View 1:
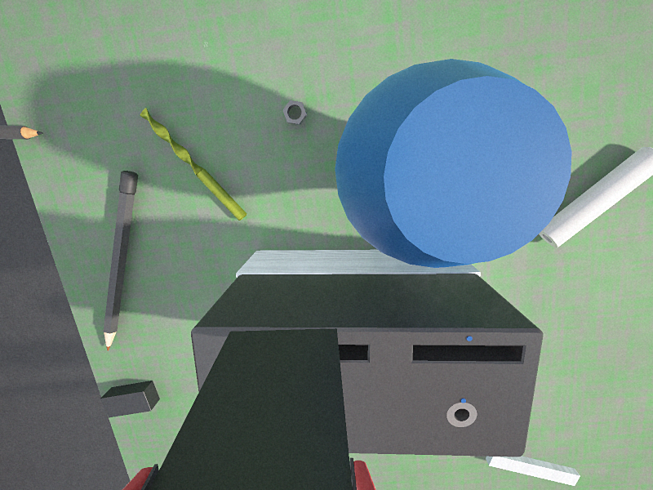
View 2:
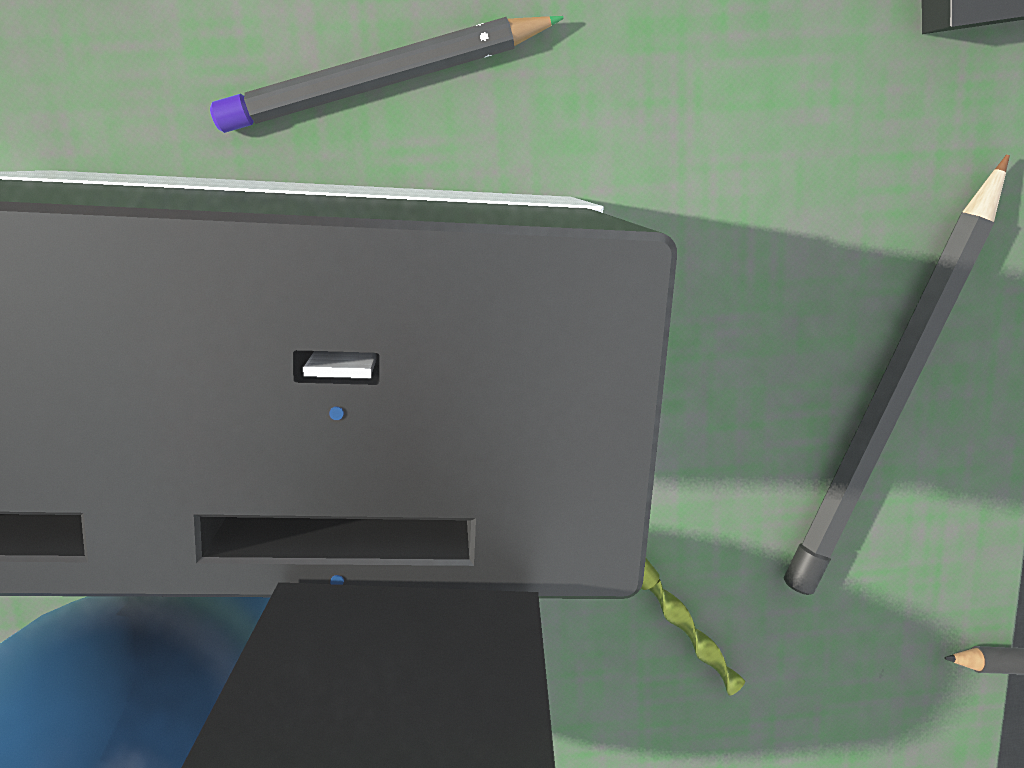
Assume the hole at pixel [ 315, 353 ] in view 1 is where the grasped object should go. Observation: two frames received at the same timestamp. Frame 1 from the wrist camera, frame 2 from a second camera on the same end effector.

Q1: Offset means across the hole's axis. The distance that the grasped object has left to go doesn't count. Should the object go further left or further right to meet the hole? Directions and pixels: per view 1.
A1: right

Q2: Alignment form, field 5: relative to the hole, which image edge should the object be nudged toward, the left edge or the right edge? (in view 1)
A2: Right edge

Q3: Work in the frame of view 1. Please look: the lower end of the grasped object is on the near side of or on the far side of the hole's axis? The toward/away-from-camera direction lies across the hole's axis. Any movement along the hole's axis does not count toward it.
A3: near side

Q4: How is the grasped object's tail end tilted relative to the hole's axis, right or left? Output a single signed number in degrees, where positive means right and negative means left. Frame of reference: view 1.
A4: 4
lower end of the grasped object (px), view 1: (284, 336)
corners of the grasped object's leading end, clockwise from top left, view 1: (230, 331), (336, 328), (337, 341), (231, 344)
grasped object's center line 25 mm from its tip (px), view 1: (275, 378)
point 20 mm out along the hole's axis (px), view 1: (310, 387)
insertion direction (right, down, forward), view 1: [0.05, -0.26, 0.97]
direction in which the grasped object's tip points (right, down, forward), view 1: [-0.02, -0.26, 0.97]
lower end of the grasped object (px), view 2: (408, 602)
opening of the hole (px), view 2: (337, 540)
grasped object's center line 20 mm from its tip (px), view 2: (392, 681)
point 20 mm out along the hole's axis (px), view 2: (318, 609)
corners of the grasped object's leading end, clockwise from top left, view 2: (278, 581), (538, 591), (536, 623), (279, 613)
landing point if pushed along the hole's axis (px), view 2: (409, 593)
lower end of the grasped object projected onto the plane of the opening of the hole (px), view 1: (285, 332)
